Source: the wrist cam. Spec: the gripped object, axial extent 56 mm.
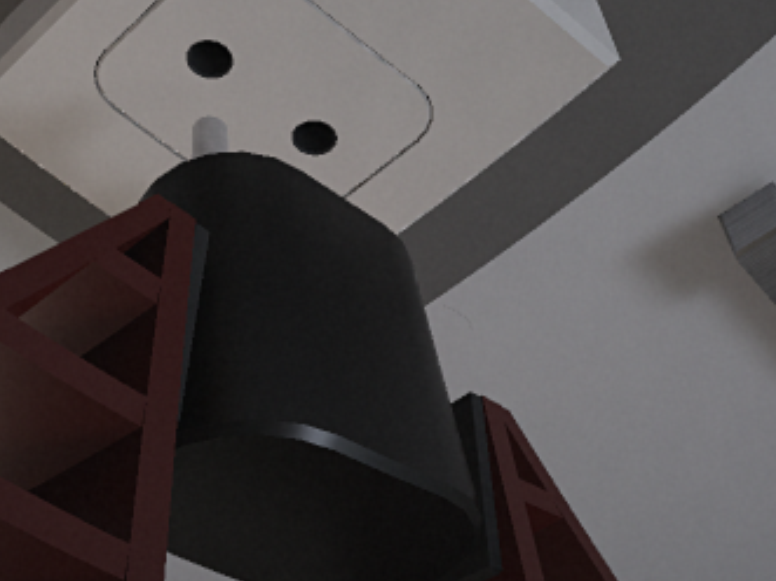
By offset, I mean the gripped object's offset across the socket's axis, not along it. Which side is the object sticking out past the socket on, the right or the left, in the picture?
right

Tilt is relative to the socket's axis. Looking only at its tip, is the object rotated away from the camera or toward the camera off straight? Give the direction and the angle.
Away from the camera, 4.0°

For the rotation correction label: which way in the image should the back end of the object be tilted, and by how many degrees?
Left, 6.4°

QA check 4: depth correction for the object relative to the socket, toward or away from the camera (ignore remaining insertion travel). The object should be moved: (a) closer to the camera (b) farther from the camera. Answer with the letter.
a

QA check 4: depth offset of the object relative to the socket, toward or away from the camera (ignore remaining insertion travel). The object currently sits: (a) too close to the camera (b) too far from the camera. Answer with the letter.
b
